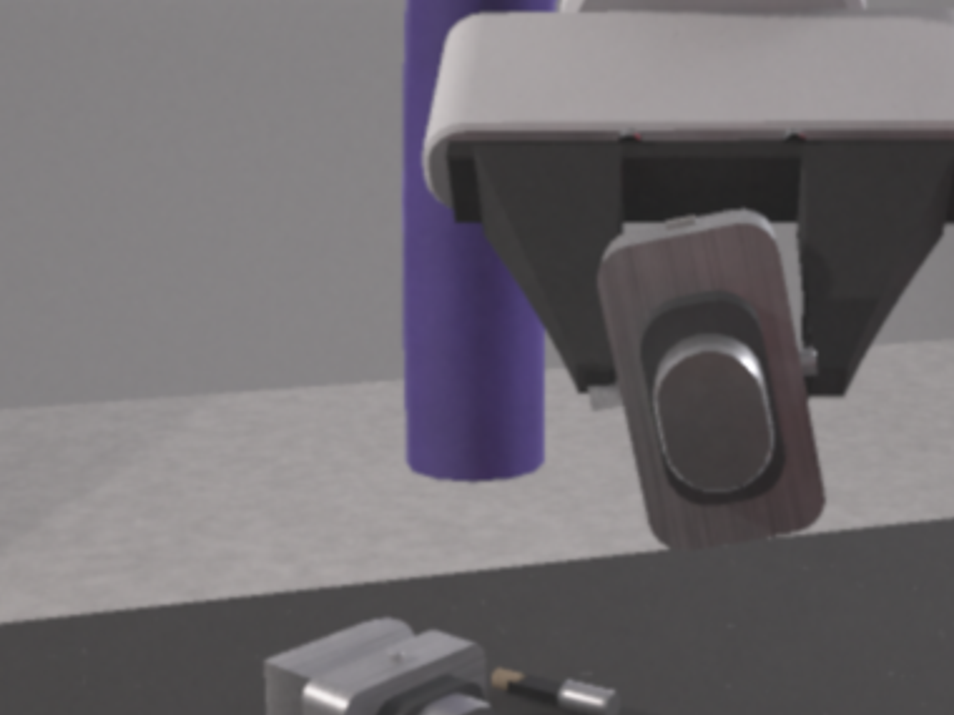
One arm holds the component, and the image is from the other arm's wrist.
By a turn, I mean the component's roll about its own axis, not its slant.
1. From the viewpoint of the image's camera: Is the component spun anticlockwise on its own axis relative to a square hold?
yes

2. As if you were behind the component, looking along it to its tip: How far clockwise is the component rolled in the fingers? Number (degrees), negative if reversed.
12

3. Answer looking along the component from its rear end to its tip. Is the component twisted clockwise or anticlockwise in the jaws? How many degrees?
12° clockwise

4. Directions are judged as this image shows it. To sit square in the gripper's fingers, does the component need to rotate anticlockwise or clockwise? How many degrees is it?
12° clockwise
